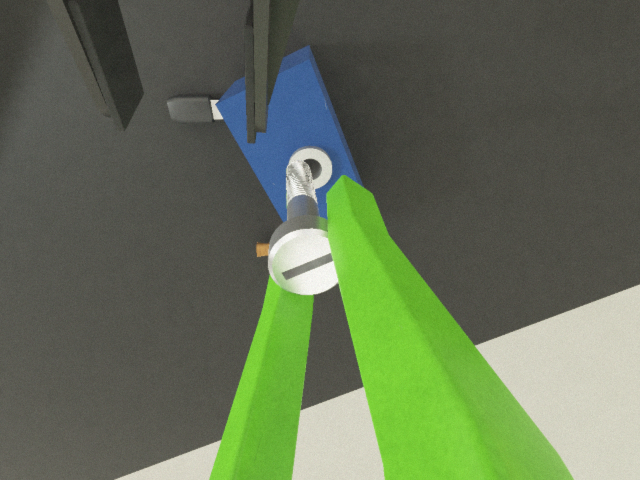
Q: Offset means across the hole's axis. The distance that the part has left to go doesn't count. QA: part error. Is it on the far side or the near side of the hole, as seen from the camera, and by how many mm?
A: Near side, 9 mm
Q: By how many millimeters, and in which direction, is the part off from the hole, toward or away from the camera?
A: 9 mm toward the camera
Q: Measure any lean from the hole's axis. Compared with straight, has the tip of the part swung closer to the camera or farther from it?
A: farther
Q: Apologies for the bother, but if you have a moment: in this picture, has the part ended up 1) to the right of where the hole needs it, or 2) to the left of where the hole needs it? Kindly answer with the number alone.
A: 2
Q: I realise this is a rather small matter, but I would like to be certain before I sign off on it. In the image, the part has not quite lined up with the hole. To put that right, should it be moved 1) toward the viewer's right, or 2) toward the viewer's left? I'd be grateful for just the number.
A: 1
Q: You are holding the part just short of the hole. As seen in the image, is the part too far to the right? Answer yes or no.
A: No
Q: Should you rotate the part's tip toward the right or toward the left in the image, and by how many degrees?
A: Toward the right, 3.5°
